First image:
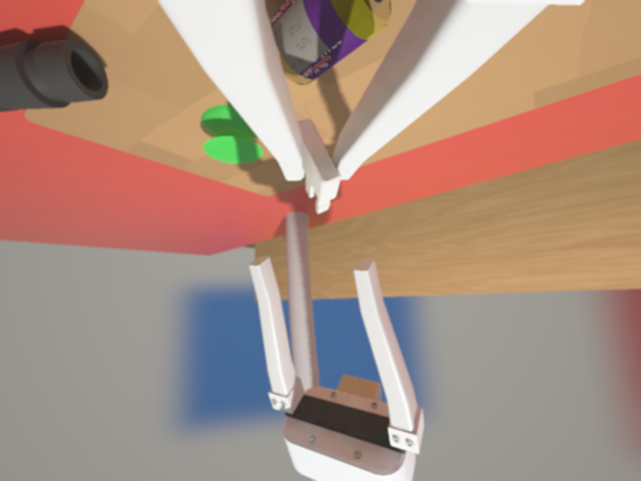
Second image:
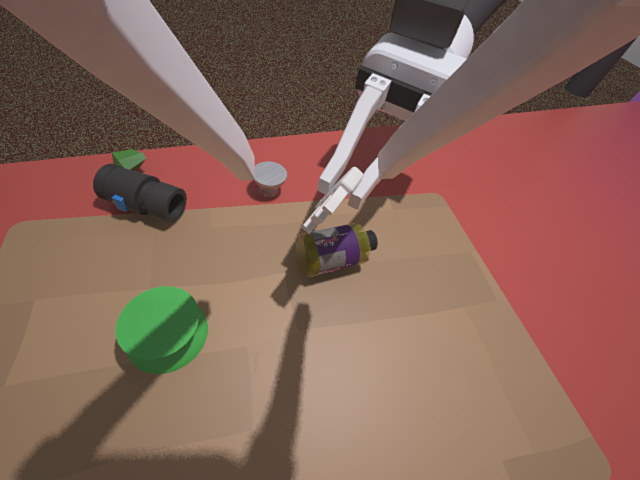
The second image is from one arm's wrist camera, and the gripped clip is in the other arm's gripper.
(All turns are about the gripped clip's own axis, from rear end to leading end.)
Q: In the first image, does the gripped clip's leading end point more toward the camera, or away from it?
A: Away

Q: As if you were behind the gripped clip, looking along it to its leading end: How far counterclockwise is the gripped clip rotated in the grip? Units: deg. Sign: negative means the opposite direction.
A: 23

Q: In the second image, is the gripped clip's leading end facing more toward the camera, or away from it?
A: Toward

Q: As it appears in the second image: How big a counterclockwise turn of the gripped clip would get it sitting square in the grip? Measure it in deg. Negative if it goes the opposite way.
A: 23

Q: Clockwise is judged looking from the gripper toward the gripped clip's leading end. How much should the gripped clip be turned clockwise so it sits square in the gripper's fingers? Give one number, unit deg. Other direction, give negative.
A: 23

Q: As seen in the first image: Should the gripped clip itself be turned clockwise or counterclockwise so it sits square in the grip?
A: Clockwise
